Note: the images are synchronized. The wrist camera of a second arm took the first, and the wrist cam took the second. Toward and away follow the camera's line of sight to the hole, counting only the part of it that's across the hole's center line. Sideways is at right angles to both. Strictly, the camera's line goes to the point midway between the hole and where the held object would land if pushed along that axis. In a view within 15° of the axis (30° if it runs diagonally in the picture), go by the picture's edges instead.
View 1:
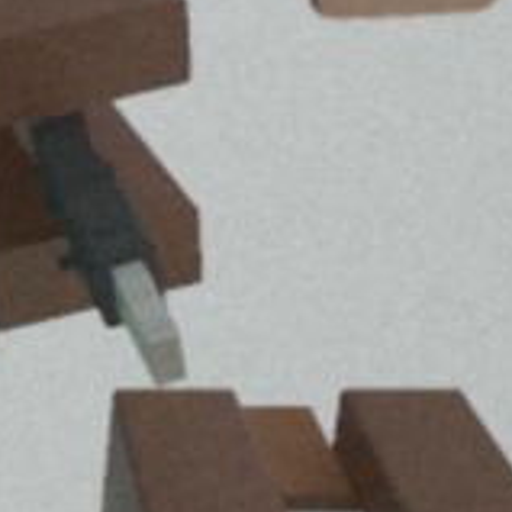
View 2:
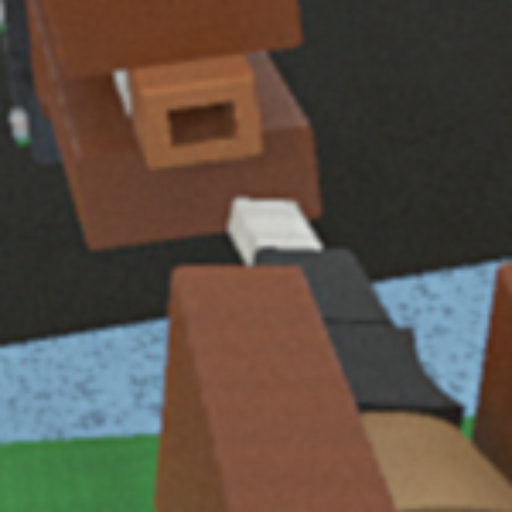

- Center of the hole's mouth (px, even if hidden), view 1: (253, 455)
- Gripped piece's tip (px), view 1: (168, 361)
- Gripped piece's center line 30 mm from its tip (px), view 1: (61, 154)
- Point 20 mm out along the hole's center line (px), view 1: (191, 309)
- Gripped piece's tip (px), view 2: (260, 214)
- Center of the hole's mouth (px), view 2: (202, 124)
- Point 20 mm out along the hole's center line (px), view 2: (249, 225)
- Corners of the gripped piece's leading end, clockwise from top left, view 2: (233, 199), (293, 201), (287, 230), (227, 227)
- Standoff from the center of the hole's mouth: 8.6 mm
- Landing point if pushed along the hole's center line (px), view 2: (240, 172)
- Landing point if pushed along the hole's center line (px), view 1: (193, 427)
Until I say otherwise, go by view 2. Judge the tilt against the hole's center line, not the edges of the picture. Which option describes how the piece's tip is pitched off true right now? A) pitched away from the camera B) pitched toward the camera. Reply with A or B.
B
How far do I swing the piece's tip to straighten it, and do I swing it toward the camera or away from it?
9°, away from the camera
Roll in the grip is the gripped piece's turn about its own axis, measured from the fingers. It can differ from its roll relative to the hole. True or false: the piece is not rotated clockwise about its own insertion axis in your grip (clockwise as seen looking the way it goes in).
False
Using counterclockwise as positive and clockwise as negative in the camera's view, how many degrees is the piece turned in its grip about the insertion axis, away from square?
-7°
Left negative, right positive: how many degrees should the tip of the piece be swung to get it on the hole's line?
3°
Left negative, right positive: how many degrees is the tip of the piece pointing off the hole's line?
-3°
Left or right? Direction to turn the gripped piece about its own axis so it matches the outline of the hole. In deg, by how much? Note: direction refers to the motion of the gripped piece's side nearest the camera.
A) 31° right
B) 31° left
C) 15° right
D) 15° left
D
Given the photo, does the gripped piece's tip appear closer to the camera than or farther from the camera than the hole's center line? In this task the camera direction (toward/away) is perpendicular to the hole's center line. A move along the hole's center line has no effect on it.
Farther
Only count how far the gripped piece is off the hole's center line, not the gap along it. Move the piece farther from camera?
No
